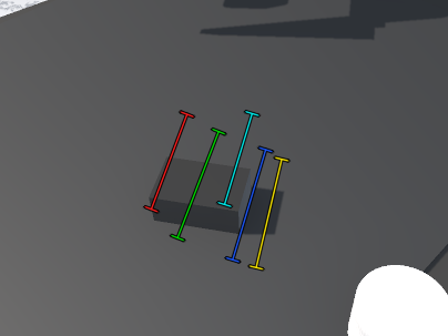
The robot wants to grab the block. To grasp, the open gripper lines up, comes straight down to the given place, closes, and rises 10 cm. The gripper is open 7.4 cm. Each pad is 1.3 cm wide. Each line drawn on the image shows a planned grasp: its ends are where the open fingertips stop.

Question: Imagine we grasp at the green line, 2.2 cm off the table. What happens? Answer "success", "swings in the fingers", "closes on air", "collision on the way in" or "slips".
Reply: closes on air
